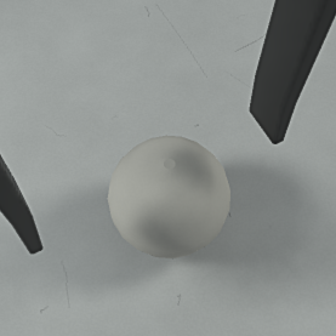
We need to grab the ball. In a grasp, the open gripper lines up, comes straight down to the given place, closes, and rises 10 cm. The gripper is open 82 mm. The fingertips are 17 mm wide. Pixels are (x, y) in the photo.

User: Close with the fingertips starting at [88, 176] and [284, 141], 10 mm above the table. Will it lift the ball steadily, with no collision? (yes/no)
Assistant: no
